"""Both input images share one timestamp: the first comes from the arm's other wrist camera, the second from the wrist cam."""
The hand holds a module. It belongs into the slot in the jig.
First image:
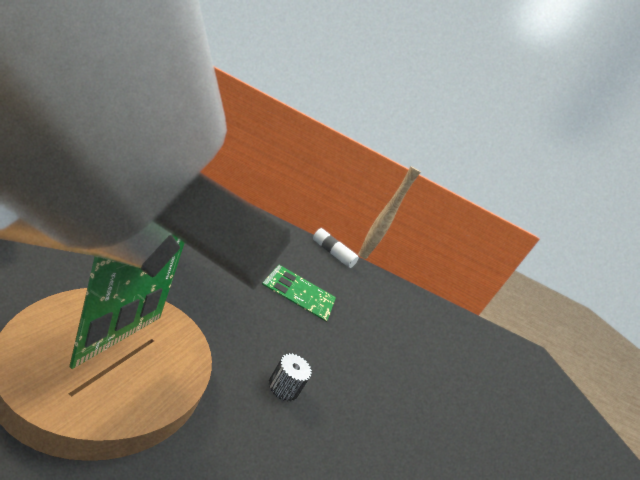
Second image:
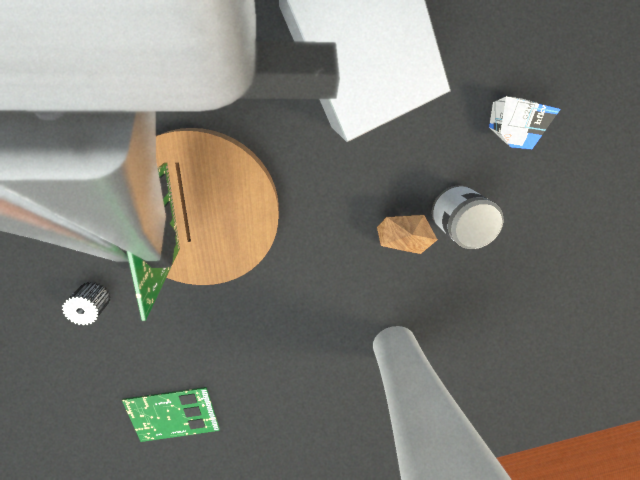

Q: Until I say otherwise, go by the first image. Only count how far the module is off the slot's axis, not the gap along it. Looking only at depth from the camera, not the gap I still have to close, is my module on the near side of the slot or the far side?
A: It's on the near side.

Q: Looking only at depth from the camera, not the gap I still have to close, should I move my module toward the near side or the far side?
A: Toward the far side.

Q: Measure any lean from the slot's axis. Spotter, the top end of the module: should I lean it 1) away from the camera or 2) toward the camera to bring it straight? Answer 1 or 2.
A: 2

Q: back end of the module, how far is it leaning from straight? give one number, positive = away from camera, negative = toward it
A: +1.5°

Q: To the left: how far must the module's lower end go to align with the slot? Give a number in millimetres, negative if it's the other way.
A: -2

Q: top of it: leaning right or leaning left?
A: left
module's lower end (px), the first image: (120, 339)
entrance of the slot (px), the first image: (116, 364)
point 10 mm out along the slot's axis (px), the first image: (122, 348)
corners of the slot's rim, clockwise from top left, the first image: (67, 393), (151, 338), (154, 341), (71, 396)
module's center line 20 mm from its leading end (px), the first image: (130, 304)
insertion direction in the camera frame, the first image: [-0.44, 0.83, 0.34]
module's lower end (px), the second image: (172, 207)
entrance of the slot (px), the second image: (183, 203)
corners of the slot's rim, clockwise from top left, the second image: (174, 162), (178, 162), (191, 241), (187, 241)
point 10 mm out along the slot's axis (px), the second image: (178, 209)
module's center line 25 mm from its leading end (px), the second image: (160, 224)
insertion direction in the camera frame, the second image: [-0.07, -0.40, 0.91]
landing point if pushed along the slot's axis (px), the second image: (181, 196)
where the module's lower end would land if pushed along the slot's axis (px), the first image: (110, 369)

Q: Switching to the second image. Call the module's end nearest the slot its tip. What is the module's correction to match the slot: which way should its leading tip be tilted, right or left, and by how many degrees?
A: Right, 3.2 degrees

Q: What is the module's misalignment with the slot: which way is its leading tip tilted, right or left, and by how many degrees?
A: Left, 3.2 degrees
